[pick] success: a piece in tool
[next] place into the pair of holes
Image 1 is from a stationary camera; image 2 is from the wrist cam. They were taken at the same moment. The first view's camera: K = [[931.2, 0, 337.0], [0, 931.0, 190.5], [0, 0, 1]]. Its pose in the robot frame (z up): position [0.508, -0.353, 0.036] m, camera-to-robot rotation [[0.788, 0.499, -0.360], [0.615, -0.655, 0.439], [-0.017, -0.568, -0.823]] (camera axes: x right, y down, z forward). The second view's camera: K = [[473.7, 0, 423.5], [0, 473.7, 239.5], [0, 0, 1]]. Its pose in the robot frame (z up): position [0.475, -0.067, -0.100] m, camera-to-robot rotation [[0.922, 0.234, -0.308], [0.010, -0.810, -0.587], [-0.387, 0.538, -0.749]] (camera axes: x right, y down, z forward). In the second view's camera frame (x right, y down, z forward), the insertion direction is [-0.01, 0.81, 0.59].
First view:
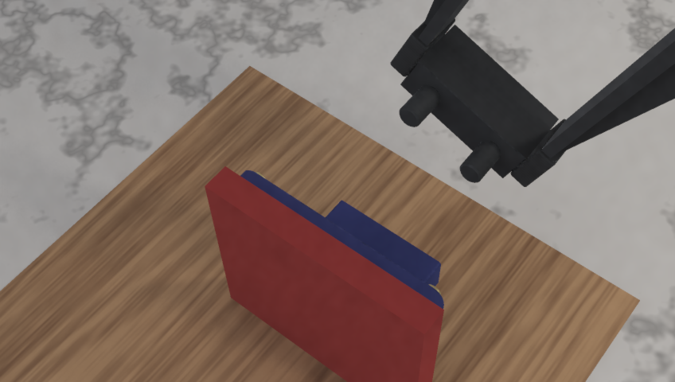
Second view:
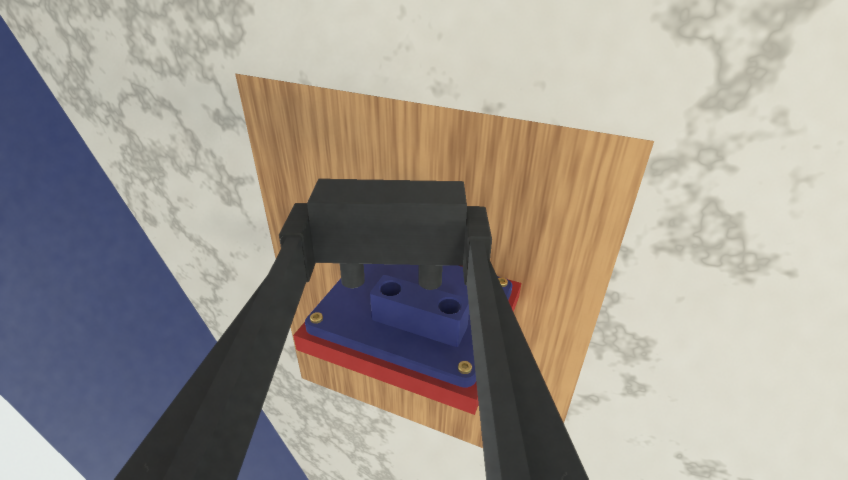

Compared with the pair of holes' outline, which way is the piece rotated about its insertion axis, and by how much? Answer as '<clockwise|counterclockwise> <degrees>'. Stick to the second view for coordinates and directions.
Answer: counterclockwise 22
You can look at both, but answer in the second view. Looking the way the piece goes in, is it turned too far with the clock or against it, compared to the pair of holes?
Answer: Against it
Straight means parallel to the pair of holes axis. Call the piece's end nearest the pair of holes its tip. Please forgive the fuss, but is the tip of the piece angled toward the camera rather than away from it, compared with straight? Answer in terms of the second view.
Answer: Yes
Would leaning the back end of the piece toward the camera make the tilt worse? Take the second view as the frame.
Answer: No
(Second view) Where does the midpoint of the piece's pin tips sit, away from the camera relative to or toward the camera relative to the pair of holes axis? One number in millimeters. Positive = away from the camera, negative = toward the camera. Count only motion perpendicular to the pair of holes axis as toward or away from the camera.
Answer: -22.7
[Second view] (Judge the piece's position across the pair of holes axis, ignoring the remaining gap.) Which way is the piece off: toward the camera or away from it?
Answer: Toward the camera, 22.7 mm.
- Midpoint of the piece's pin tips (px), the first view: (438, 146)
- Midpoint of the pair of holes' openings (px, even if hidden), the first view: (389, 241)
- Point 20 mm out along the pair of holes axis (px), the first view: (422, 203)
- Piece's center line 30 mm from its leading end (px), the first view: (484, 95)
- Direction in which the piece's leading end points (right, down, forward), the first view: [-0.60, 0.63, -0.49]
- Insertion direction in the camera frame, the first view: [-0.61, 0.66, -0.44]
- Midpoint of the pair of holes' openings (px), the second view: (419, 296)
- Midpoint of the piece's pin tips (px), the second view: (391, 282)
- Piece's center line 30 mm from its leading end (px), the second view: (389, 211)
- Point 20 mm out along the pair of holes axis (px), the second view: (419, 260)
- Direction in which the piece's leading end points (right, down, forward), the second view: [-0.01, 0.84, 0.54]
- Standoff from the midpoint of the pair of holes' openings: 28.0 mm
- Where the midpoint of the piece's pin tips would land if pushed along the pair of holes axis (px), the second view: (393, 335)
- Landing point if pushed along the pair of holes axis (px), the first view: (390, 200)
